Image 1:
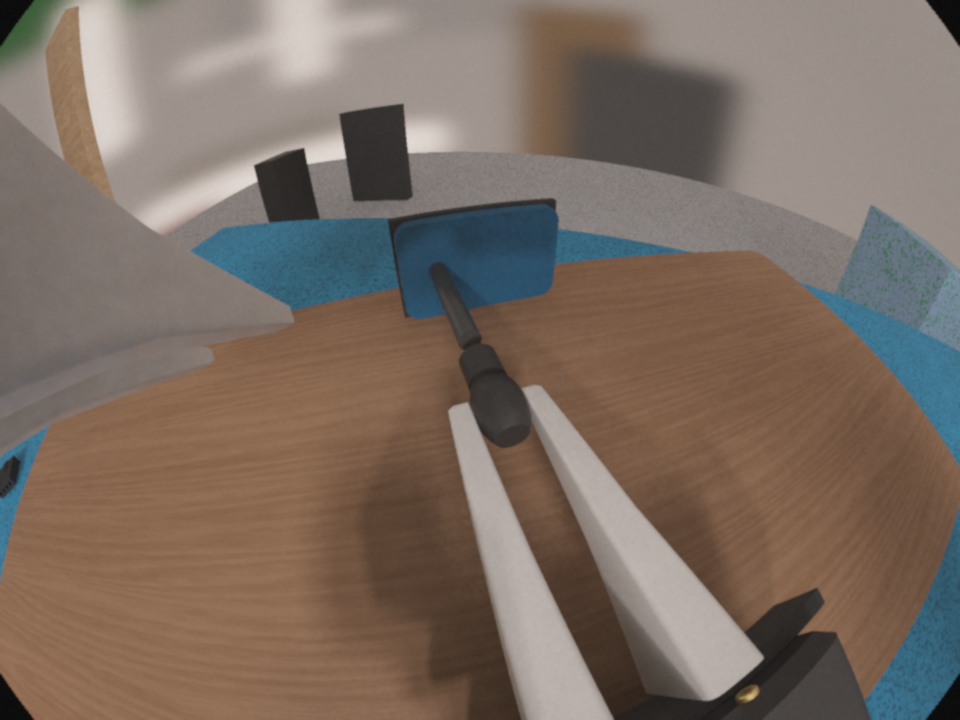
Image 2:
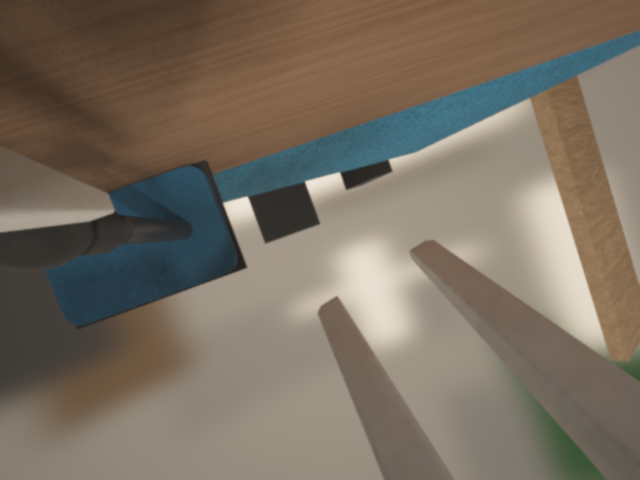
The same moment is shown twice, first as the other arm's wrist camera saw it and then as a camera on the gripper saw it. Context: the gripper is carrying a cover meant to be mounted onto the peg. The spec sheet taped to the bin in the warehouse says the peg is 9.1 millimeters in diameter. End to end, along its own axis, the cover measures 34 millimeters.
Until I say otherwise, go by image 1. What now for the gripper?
It's lined up and straight, so guide it straight on.
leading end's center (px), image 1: x=477, y=358
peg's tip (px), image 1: x=469, y=340
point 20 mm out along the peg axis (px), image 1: x=487, y=378
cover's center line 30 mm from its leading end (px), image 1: x=507, y=425
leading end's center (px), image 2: x=100, y=229
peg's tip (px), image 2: x=117, y=229
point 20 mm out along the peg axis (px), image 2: x=73, y=229
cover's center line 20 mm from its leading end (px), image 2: x=45, y=229
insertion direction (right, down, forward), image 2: [-0.06, -0.05, 1.00]
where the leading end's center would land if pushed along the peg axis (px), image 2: x=118, y=229
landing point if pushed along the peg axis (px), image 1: x=469, y=340
